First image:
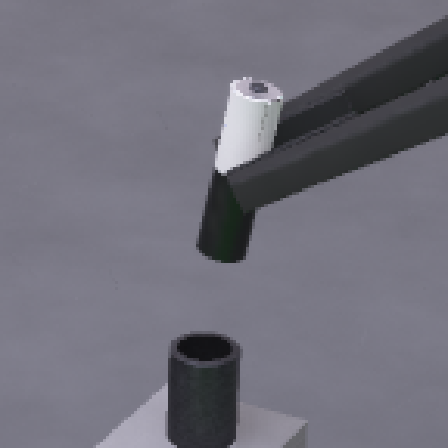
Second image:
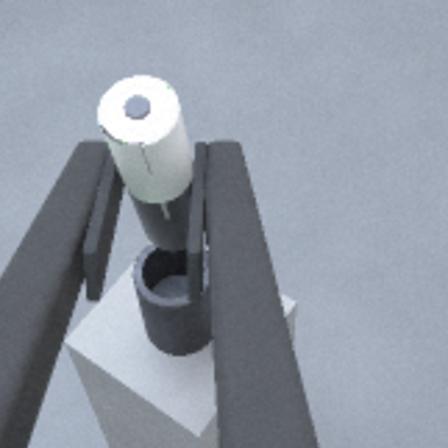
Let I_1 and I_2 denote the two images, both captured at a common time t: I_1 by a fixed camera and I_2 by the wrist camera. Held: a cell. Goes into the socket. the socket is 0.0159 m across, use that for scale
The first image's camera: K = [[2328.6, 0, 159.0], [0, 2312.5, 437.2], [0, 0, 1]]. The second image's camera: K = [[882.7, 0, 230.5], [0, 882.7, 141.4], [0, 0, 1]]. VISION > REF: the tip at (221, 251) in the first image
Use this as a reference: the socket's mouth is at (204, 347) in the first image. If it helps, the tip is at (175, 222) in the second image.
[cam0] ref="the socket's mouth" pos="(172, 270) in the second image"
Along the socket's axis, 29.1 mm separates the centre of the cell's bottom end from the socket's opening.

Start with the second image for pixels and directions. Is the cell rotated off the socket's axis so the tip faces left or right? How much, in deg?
4 degrees right

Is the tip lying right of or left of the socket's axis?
Right

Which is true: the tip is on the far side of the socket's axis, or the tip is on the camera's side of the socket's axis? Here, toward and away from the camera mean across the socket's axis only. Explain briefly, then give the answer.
The second image: tip at (175, 222), socket at (172, 270)
The first image: tip at (221, 251), socket at (204, 347)
Let g be the gap along the axis, d the offset away from the second image's camera, and s the offset to the right in the second image
s ≈ 2.5 mm
In the second image it looks 10.5 mm out along the axis: 0.5 g + 0.87 d - 0.01 s = 10.5
In the first image it looks 27.4 mm out along the axis: 0.88 g - 0.16 d + 0.45 s = 27.4
Solving: g = 29.0 mm, d = -4.6 mm
=> Camera's side

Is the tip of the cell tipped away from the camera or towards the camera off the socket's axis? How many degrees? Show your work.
If it were straight, the cell would be seen about 33° from end-on
It's seen about 24° from end-on
Its rear end leans 33 - 24 = 9° towards the camera, so its tip points away from the camera
=> 9 degrees away
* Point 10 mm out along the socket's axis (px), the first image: (206, 317)
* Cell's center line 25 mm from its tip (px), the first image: (239, 172)
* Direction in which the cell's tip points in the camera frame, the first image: [-0.19, 0.83, 0.52]
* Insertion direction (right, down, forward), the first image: [-0.02, 0.86, 0.51]
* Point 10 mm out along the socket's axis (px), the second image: (169, 250)
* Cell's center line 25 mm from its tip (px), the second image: (159, 172)
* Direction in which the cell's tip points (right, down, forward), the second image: [0.07, 0.47, 0.88]
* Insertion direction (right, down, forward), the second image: [0.03, 0.61, 0.79]
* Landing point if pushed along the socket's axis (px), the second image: (184, 284)
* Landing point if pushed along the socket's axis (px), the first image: (217, 342)
